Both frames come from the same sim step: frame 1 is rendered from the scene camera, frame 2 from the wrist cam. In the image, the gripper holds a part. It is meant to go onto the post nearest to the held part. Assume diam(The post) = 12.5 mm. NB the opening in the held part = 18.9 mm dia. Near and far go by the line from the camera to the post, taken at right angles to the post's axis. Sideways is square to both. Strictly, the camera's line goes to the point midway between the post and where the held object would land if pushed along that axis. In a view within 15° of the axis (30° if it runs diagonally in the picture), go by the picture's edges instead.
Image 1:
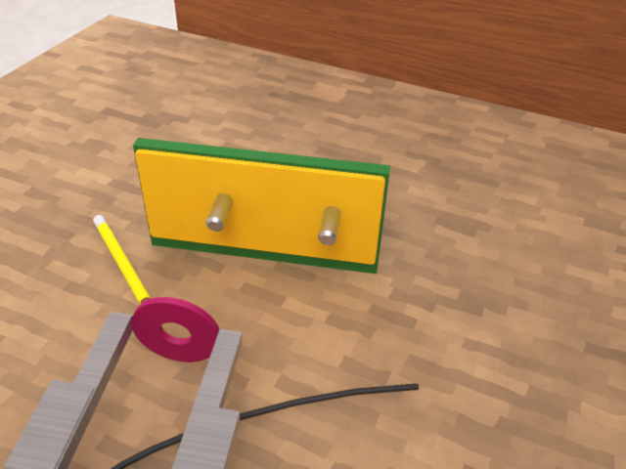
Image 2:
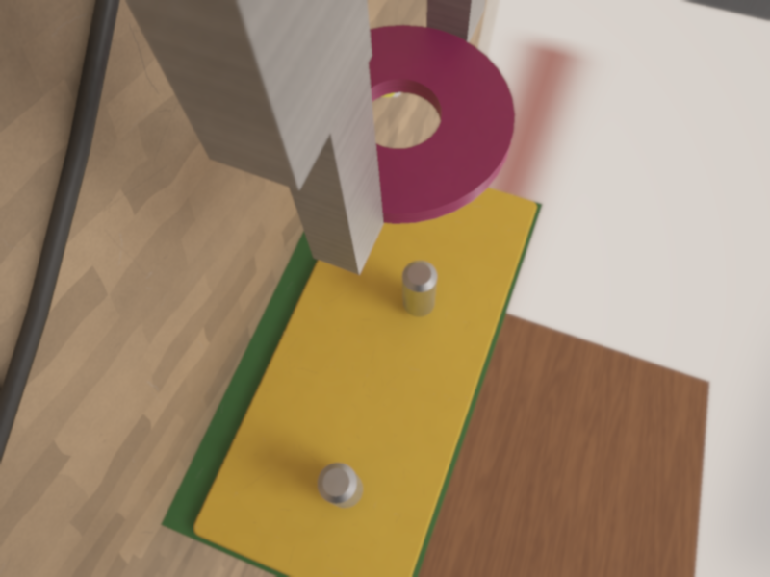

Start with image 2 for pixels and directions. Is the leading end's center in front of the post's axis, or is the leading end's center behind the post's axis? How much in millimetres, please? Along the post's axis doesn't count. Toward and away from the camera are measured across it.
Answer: 0.5 mm behind

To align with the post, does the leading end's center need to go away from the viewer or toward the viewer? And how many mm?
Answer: 0.5 mm toward

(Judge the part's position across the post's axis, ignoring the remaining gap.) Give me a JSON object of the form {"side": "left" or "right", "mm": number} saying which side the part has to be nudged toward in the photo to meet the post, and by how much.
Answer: {"side": "right", "mm": 5.4}

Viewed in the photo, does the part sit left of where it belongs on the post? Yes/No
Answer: Yes

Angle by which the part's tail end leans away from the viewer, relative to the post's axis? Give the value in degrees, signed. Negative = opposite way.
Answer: 0
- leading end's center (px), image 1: [177, 327]
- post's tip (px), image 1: [213, 226]
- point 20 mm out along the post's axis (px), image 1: [205, 246]
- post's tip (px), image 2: [419, 273]
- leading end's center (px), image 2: [399, 125]
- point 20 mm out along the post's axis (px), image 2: [420, 249]
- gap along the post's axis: 84.4 mm
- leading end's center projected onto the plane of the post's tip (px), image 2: [404, 272]
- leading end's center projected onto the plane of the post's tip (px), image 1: [216, 232]
